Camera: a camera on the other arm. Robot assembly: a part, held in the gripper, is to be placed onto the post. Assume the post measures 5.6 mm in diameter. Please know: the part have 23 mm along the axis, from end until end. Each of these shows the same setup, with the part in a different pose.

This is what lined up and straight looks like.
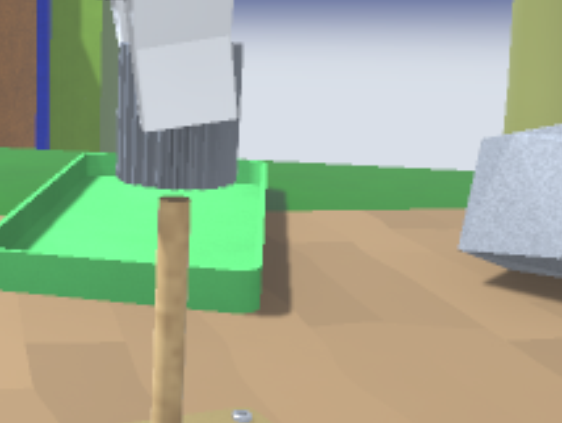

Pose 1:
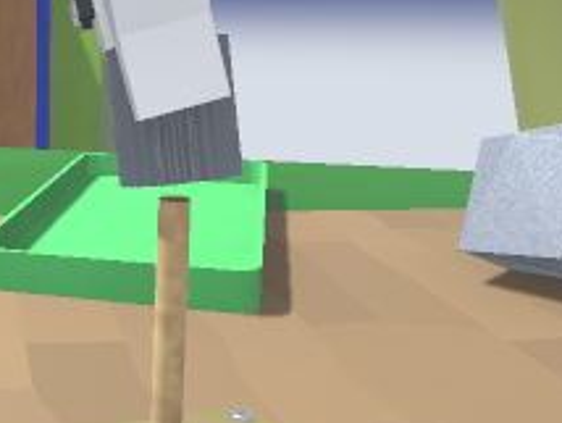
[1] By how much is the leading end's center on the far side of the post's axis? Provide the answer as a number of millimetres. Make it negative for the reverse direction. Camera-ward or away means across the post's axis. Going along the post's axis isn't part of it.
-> -3.7
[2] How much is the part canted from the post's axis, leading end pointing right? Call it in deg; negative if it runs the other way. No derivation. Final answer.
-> 8
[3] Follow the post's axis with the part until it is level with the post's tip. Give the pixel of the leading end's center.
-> (179, 203)
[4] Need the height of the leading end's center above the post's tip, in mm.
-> 4.1

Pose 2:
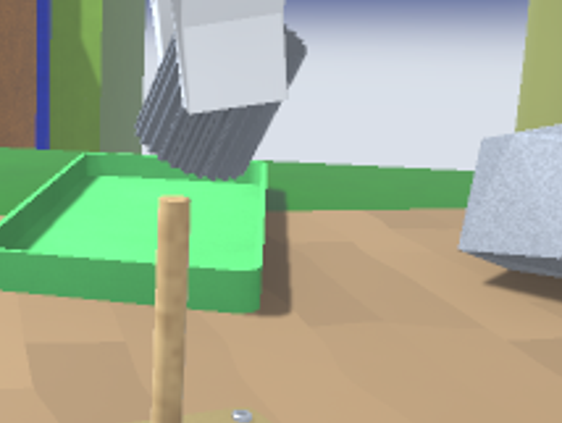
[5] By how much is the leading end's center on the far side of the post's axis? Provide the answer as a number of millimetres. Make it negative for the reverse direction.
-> 1.8
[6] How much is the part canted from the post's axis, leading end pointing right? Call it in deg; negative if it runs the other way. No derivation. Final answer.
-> -20
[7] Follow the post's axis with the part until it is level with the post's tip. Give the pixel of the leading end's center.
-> (188, 197)
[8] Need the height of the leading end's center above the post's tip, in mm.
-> 9.4

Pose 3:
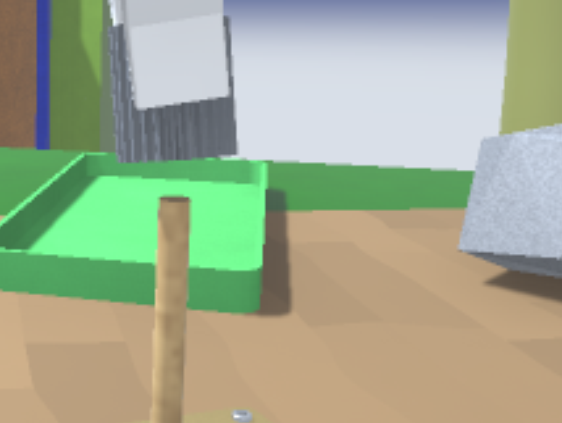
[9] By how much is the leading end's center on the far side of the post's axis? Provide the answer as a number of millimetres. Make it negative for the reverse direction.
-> 0.0
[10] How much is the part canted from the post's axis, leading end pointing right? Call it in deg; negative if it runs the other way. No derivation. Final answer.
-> 6
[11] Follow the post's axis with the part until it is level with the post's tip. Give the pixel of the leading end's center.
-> (174, 198)
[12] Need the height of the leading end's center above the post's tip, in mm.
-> 7.3

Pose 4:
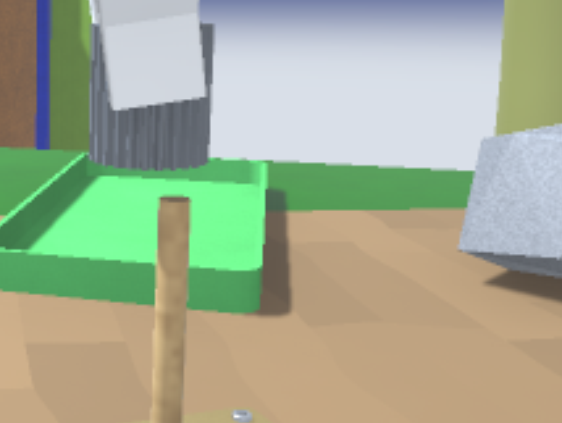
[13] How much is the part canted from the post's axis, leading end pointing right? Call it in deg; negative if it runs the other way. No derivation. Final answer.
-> 0
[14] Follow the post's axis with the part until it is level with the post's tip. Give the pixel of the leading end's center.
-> (146, 198)
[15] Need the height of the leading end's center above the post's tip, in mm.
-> 7.0

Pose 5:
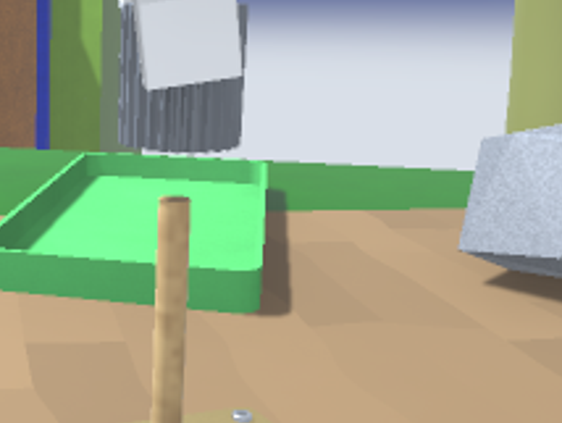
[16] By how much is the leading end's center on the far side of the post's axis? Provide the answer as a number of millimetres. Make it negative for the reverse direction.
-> -1.3
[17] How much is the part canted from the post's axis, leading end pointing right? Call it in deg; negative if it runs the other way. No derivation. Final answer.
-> 0
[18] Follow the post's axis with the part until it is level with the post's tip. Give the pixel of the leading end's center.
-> (176, 200)
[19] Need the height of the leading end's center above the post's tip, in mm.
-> 10.3

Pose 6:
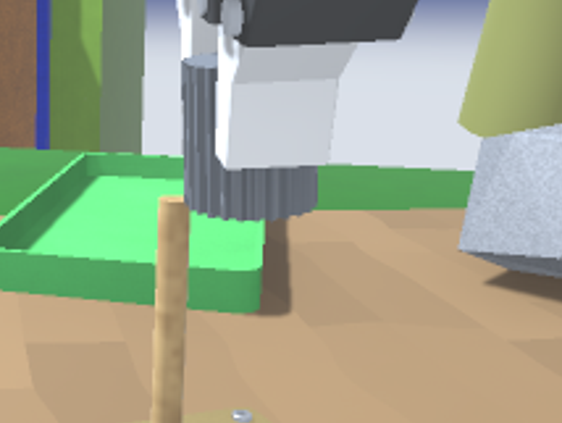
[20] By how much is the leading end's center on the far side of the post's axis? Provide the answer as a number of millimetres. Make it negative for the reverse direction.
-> -9.6
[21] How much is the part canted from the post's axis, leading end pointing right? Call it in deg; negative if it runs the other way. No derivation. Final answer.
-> 3
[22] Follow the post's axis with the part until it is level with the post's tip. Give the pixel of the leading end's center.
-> (248, 215)
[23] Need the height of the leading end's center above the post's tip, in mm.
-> 2.2

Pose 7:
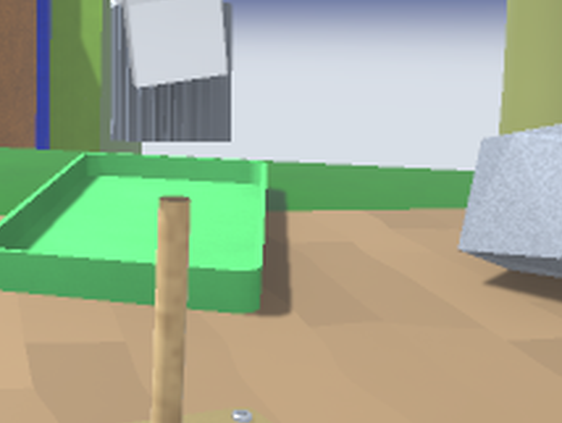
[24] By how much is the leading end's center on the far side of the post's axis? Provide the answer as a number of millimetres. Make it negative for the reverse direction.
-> 1.9
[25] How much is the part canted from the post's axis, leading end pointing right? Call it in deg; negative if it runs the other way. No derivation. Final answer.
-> 1
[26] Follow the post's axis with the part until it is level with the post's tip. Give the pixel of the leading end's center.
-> (168, 196)
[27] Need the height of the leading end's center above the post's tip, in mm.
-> 10.0
